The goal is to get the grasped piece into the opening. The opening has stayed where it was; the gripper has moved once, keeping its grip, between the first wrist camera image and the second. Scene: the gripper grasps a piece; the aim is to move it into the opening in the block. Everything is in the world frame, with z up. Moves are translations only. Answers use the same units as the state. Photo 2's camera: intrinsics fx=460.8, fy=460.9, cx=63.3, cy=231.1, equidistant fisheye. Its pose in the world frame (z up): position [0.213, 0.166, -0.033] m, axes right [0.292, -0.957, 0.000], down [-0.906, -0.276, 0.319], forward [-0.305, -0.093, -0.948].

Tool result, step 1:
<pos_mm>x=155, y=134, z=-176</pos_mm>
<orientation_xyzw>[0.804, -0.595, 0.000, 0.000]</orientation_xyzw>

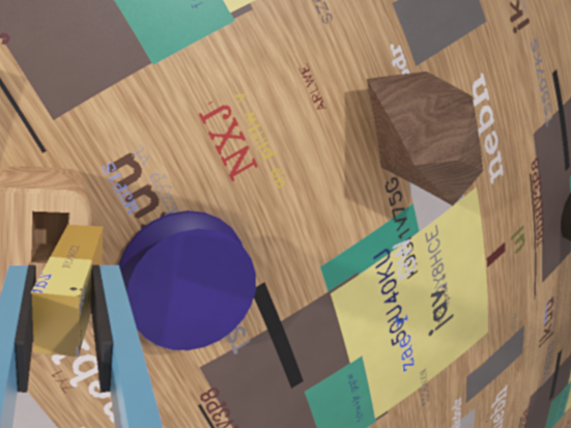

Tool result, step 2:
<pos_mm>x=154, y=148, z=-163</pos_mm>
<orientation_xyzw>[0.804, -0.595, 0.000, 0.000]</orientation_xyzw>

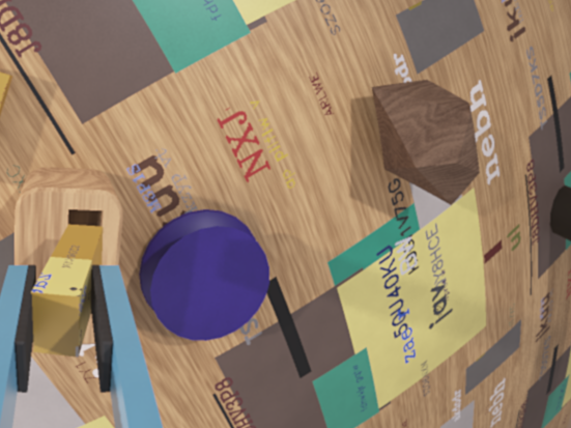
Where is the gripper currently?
x=154, y=148, z=-163

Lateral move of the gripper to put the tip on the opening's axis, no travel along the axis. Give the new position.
x=154, y=147, z=-163

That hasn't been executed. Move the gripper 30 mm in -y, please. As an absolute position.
x=154, y=118, z=-163

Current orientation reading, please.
[0.804, -0.595, 0.000, 0.000]

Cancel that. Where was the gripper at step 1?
x=155, y=134, z=-176
